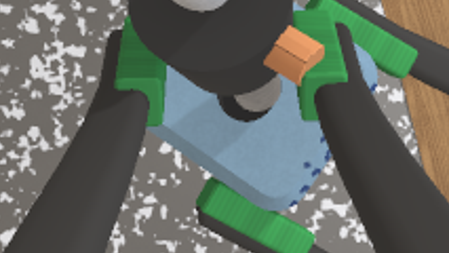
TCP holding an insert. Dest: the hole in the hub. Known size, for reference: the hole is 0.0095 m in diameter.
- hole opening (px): x=246, y=92
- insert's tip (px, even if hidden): x=258, y=90
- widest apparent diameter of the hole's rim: 54 px
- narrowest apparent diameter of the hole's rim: 53 px
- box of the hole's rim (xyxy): [219, 65, 273, 119]
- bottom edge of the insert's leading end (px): x=258, y=109
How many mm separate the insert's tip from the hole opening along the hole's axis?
Hard to tell when looking along the axis: roughly 0 to 15 mm. A side view would settle it.
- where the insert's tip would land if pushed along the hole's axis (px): x=258, y=91
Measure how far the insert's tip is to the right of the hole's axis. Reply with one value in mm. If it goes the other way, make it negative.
2.2
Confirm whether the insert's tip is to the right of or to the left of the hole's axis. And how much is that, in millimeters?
2.2 mm right
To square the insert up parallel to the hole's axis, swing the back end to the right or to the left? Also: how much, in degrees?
8° right
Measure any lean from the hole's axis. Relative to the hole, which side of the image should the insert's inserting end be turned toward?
Left
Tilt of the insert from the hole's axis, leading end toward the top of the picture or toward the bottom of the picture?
down
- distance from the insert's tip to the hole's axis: 2.2 mm
